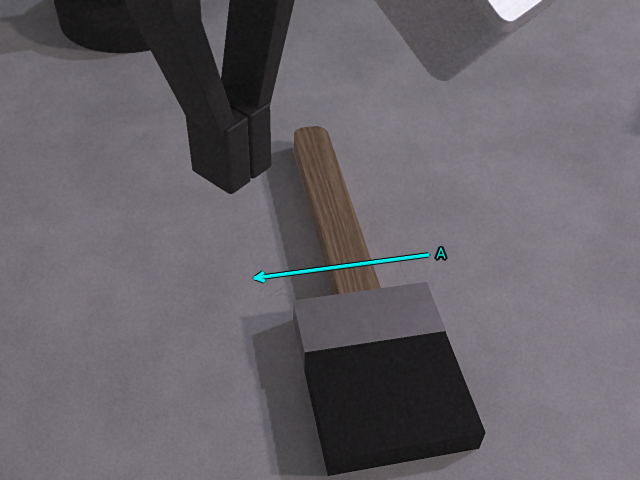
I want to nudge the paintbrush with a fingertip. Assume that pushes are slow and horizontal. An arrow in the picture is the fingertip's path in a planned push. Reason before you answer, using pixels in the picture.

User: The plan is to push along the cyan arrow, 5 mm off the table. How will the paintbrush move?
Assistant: Center of mass: (360, 304)
Path: (428, 254) to (255, 277)
Looking along the push, its line passes 23 mm right of the center of mass.
Pushing on the right turns it counterclockwise.
Answer: It slides, and turns counterclockwise by about 45° (seen from above).
